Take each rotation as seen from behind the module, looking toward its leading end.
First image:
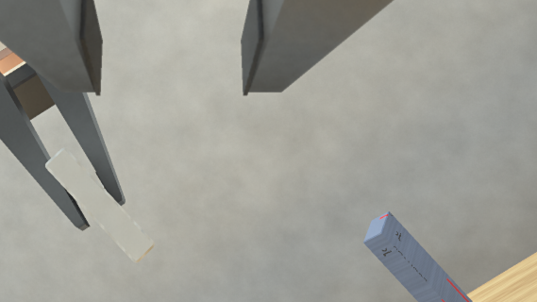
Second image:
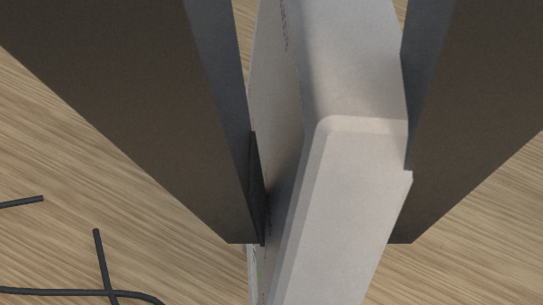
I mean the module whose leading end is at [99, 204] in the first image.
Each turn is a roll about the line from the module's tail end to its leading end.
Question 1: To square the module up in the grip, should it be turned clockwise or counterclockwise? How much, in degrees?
counterclockwise, 11 degrees

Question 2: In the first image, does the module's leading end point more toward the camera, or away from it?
toward

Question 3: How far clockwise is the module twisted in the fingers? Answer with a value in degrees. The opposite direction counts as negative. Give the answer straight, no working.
11
